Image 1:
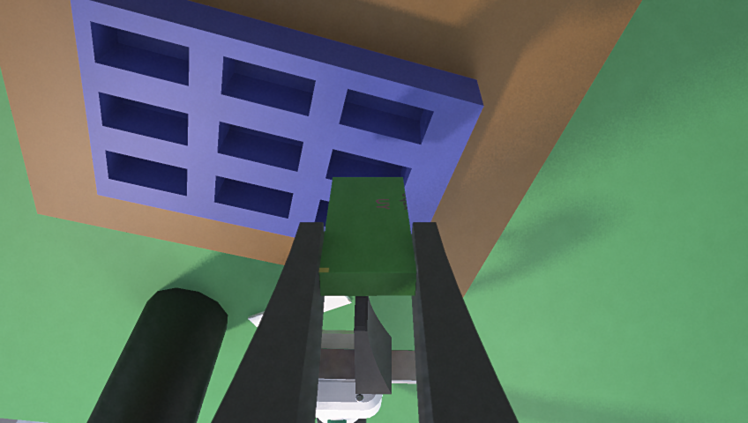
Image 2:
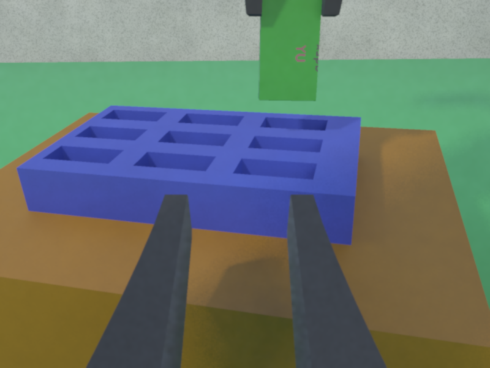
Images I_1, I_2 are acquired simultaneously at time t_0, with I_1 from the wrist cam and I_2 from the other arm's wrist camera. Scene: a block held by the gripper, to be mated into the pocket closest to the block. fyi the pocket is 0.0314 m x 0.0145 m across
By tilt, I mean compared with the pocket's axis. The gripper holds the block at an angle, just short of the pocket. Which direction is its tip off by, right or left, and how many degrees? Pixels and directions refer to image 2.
Left, 2 degrees
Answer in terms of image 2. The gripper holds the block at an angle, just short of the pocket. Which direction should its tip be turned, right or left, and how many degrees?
Right, 2 degrees
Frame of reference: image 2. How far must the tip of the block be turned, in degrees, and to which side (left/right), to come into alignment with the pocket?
2 degrees, right
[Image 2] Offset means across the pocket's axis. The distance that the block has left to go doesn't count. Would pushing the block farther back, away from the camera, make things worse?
Yes
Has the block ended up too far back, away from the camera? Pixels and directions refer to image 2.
Yes
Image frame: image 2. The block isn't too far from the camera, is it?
Yes, it is.
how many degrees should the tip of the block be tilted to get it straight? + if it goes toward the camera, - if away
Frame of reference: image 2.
-11°
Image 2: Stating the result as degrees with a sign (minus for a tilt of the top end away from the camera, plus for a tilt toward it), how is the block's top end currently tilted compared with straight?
-11°
